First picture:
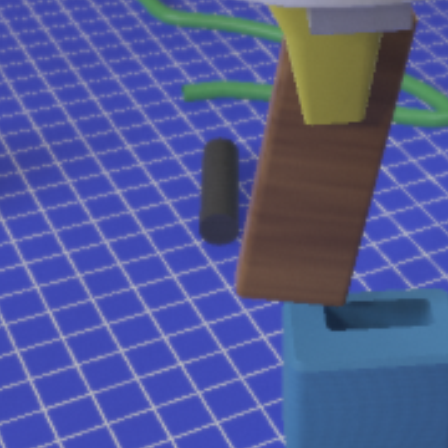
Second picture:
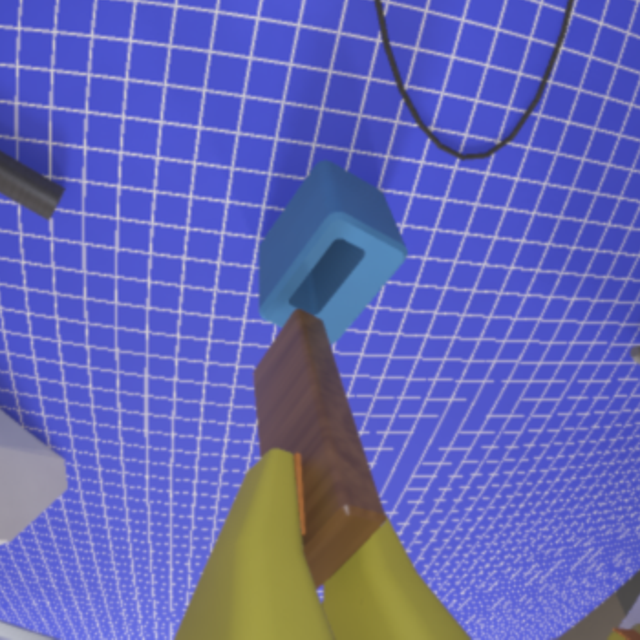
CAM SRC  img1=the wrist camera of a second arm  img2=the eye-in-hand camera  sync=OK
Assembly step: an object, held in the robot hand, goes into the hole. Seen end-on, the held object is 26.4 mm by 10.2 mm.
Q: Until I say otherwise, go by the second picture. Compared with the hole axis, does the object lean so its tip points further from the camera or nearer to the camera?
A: further
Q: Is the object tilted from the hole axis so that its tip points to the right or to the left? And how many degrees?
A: 3.7 degrees left
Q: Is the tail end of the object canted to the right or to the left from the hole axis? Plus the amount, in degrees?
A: 3.7 degrees right
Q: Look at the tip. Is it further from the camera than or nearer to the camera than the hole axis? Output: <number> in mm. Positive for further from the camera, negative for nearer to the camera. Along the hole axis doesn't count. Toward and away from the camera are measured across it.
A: 17
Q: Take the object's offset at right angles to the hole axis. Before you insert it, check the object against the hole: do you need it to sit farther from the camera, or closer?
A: Closer
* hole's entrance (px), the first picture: (378, 314)
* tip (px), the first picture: (289, 293)
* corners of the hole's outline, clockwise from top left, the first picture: (322, 303), (428, 297), (435, 325), (326, 331)
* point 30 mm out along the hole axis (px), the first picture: (385, 216)
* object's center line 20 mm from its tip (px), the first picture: (305, 223)
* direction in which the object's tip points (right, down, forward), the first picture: [-0.25, 0.85, 0.46]
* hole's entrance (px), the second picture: (326, 278)
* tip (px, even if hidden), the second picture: (287, 346)
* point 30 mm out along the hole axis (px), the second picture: (339, 348)
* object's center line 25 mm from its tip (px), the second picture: (296, 397)
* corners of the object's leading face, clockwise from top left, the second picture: (296, 309), (319, 320), (278, 381), (255, 371)
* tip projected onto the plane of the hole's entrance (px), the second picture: (285, 329)
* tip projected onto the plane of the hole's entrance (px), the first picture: (289, 318)
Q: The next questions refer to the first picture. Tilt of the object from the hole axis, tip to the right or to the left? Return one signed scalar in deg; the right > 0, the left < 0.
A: -9.6
